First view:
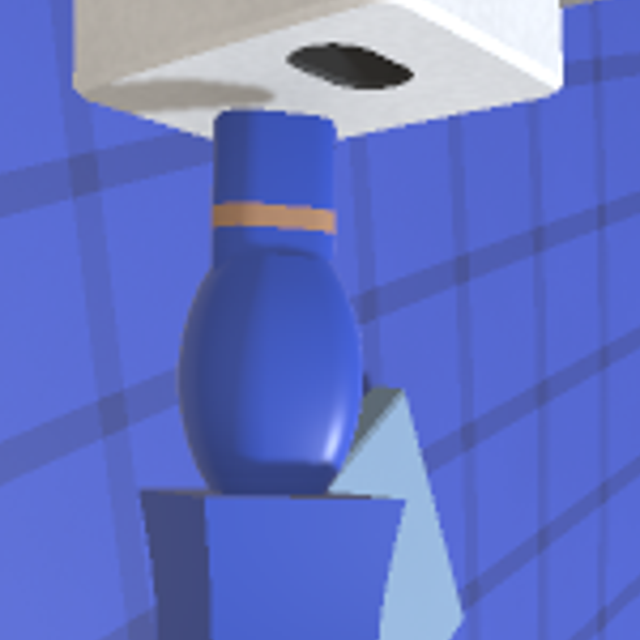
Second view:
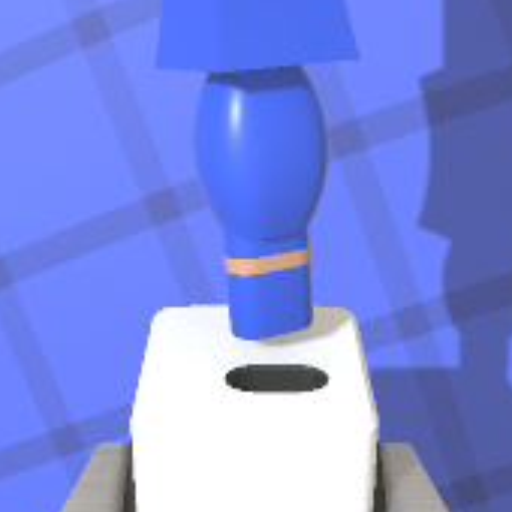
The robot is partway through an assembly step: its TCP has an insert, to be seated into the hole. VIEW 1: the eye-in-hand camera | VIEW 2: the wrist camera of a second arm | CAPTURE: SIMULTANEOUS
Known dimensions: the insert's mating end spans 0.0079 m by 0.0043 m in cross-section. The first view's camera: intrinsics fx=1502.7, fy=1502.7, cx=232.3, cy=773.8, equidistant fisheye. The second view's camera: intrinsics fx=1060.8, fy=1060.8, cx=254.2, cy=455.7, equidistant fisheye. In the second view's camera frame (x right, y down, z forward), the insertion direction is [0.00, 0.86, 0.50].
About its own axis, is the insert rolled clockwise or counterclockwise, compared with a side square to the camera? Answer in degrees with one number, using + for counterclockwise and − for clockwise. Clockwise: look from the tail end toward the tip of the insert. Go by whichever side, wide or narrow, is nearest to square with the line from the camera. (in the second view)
27.4
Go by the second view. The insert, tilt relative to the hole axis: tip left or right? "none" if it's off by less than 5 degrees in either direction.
none
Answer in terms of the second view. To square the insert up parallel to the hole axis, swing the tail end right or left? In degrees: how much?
3.9 degrees right
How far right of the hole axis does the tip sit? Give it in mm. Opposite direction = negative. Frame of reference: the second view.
0
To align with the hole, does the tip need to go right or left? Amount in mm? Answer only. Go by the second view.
0 mm
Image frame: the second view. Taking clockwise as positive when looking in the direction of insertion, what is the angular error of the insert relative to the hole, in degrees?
-27.8°
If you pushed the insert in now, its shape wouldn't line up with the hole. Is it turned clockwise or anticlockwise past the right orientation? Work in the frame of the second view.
It's turned anticlockwise past it.
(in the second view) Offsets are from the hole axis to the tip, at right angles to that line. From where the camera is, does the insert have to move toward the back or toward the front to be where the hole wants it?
front
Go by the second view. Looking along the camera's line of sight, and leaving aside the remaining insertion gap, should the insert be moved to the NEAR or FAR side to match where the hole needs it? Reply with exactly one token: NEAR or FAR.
NEAR
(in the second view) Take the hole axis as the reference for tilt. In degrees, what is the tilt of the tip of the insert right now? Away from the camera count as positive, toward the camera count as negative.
-4.8°
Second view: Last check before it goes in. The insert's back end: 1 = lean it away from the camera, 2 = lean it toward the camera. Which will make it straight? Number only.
2
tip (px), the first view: [275, 118]
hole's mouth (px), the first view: [351, 67]
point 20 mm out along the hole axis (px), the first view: [353, 388]
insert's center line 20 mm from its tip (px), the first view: [268, 431]
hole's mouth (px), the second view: [276, 378]
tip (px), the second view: [272, 328]
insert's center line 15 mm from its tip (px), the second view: [261, 164]
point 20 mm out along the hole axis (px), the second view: [278, 150]
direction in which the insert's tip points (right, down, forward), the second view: [0.07, 0.90, 0.43]
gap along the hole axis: 2 mm
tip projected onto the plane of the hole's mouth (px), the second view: [272, 348]
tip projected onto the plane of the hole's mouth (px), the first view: [275, 89]
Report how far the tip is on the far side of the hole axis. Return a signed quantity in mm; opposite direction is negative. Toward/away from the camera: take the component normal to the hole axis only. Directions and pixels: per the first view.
4
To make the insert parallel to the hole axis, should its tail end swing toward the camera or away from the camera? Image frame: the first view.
toward
